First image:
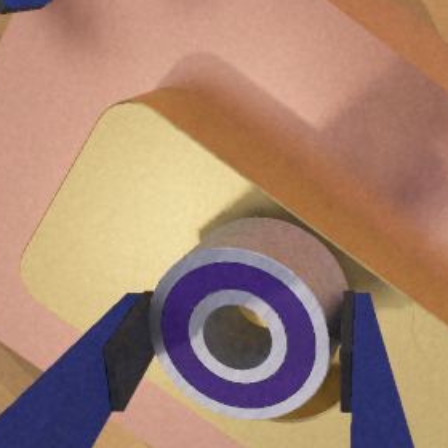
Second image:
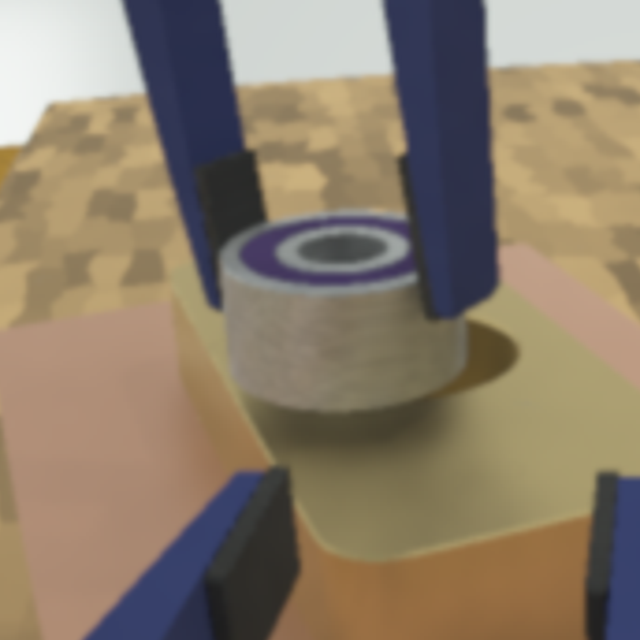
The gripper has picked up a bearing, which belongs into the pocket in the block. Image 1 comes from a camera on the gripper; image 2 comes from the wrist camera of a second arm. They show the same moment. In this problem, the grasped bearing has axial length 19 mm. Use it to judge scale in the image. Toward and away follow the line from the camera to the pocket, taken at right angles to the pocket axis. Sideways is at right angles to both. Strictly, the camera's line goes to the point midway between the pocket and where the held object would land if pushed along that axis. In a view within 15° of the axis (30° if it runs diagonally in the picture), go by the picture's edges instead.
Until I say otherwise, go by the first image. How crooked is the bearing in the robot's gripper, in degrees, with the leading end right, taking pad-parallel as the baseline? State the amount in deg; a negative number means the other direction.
11
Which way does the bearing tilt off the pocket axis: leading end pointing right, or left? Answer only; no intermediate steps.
Right
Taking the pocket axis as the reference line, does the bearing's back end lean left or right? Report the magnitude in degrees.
2 deg left
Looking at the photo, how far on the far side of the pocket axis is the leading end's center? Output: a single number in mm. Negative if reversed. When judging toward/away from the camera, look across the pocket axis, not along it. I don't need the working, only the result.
-13.9
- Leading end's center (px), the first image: (266, 298)
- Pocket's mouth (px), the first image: (277, 350)
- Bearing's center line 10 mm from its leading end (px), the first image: (252, 317)
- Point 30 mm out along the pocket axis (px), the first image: (237, 423)
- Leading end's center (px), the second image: (347, 357)
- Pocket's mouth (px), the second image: (404, 352)
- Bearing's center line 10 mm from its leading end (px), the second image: (344, 301)
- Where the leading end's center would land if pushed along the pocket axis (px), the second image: (349, 386)
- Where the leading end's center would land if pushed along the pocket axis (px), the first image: (273, 288)
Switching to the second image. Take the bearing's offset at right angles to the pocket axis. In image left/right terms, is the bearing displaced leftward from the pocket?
Yes
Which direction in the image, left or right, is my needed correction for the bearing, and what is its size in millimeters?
Right, 9.7 mm
